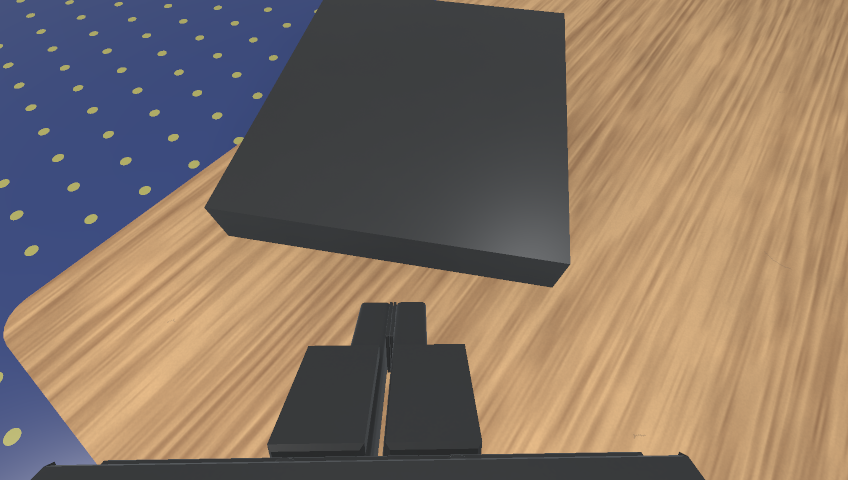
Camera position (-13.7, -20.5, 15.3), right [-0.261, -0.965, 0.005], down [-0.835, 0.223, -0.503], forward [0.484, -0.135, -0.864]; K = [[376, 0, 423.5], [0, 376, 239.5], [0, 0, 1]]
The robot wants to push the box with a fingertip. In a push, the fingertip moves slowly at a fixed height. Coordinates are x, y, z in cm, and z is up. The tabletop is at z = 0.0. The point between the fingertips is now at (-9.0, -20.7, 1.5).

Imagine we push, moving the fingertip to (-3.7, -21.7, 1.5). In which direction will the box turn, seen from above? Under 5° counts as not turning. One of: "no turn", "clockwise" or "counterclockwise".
no turn

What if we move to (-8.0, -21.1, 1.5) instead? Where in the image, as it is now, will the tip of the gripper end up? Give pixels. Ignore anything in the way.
(399, 292)
